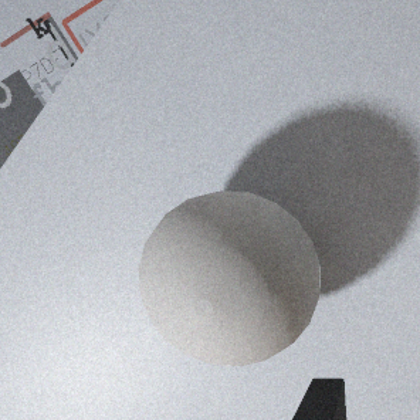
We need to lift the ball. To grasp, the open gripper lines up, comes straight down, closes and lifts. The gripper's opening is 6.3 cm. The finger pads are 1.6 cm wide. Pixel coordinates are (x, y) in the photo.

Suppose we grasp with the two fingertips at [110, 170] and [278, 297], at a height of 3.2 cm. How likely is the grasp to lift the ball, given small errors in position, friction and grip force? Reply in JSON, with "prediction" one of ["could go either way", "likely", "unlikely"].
{"prediction": "unlikely"}
